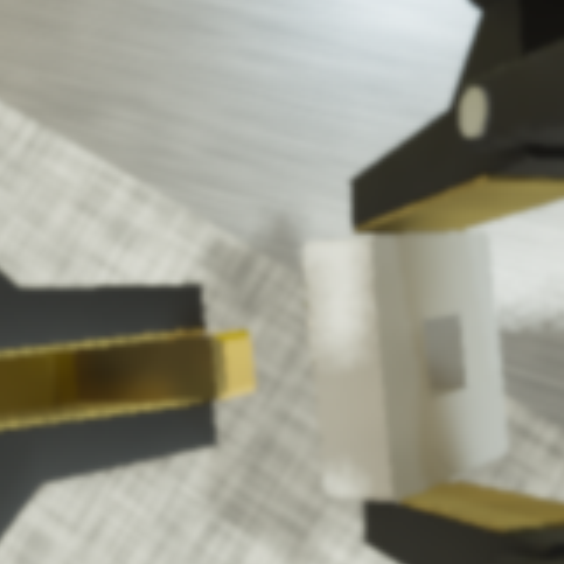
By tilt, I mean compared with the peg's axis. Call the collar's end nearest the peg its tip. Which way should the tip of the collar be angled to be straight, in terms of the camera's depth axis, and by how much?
Toward the camera, 6°
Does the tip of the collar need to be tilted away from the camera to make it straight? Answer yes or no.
no
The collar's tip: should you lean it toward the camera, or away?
toward
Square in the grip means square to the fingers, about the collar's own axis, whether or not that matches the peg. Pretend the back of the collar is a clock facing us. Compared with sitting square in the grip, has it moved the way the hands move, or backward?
It has moved backward, 6°.
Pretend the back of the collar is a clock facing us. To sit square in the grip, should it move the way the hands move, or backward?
It should move the way the hands move, 6°.
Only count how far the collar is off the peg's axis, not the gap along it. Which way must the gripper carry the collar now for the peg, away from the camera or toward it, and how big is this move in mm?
Toward the camera, 2.6 mm.
